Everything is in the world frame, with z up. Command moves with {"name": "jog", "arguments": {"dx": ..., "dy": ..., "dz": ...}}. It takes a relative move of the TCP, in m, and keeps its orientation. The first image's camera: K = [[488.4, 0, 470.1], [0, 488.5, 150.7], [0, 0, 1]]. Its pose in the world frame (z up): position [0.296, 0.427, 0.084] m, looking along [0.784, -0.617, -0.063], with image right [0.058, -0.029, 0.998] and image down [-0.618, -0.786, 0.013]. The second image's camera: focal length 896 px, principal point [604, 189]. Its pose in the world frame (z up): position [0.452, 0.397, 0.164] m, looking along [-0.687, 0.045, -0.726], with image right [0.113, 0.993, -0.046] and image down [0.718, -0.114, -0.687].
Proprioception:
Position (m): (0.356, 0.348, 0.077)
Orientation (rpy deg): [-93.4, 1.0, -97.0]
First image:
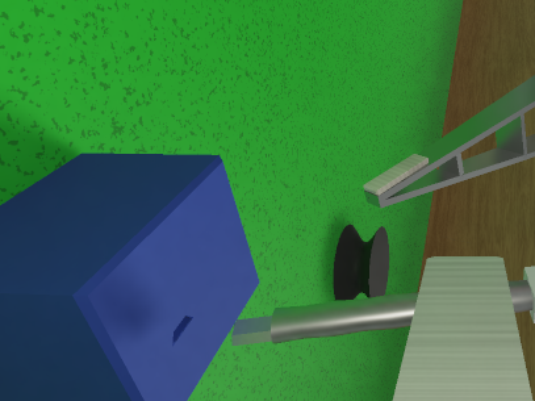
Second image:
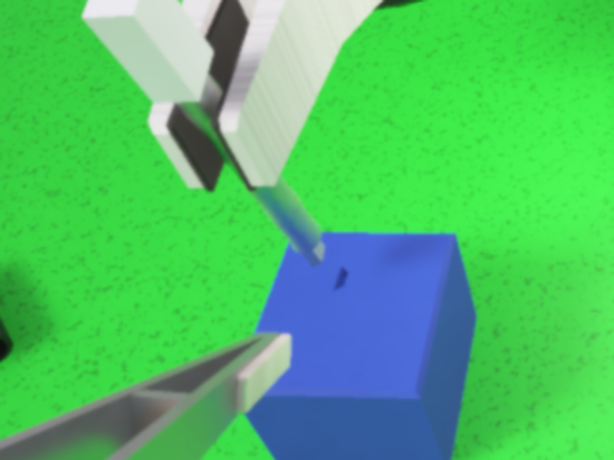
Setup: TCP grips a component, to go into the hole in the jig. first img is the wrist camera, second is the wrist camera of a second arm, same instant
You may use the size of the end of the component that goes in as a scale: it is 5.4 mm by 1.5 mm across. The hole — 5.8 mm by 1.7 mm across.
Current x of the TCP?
0.356 m

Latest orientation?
[-93.4, 1.0, -97.0]

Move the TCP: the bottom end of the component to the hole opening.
{"name": "jog", "arguments": {"dx": -0.001, "dy": 0.002, "dz": -0.009}}
